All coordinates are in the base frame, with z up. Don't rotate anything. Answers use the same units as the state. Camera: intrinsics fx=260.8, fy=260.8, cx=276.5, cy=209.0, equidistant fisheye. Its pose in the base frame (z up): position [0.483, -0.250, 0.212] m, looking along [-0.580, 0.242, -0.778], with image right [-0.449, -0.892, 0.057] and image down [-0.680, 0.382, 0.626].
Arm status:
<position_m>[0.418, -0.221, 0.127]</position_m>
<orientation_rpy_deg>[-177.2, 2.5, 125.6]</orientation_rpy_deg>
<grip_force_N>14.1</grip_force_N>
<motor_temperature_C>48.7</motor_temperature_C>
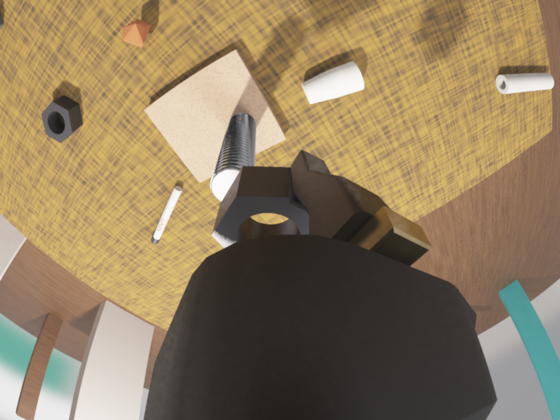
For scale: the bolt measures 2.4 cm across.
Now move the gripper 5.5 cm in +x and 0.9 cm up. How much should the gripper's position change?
[0.055, 0.000, 0.009]

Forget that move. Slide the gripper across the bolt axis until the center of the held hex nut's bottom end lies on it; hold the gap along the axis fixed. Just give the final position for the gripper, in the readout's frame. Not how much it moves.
[0.421, -0.201, 0.127]
